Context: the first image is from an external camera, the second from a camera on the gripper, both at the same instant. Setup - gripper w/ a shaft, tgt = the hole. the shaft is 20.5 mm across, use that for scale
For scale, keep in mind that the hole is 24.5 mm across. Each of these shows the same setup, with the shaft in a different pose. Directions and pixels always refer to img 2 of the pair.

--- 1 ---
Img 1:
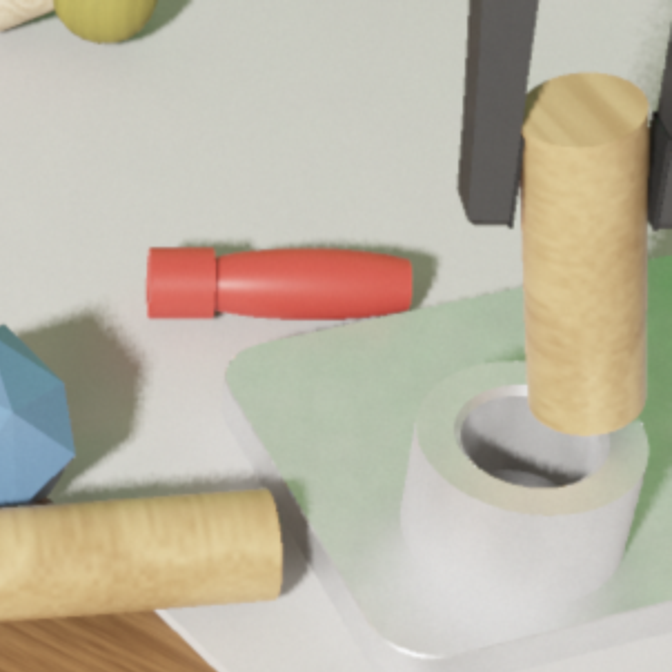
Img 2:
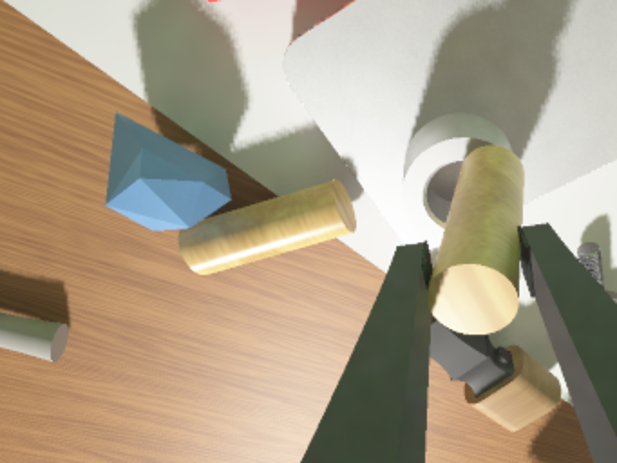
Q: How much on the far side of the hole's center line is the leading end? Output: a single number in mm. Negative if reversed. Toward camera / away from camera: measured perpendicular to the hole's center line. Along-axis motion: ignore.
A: -6.8
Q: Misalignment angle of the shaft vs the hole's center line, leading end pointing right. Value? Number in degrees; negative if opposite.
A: 10
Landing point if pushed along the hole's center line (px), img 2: [491, 172]
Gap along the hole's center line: 3.0 mm

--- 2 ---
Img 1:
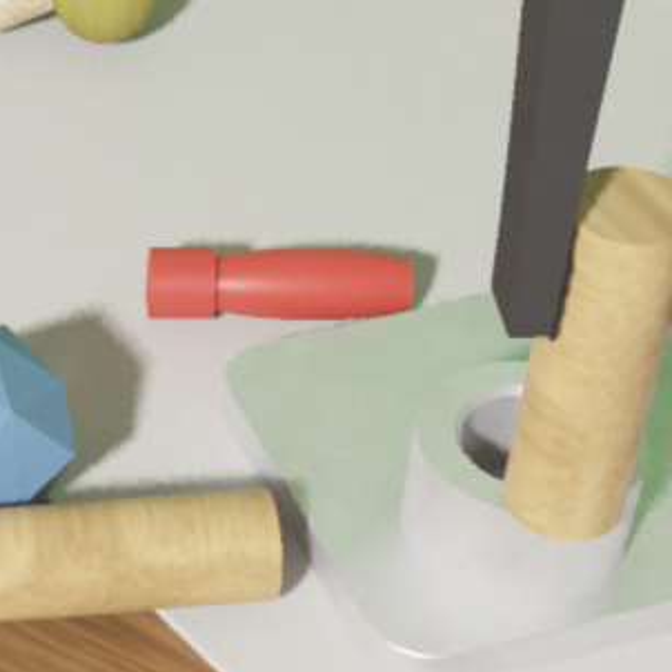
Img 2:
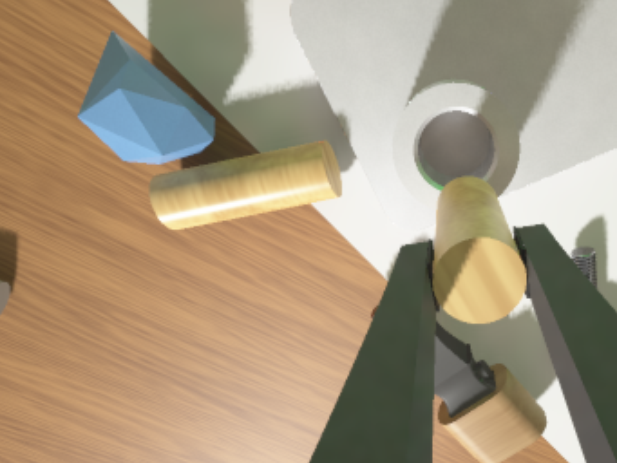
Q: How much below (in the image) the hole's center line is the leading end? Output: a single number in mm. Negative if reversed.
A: 17.7
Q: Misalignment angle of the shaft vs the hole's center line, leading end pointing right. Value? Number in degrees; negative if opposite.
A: 0
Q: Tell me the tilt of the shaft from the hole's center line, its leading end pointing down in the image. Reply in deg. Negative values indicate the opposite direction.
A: 1
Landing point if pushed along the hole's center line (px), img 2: [467, 206]
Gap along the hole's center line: 1.5 mm
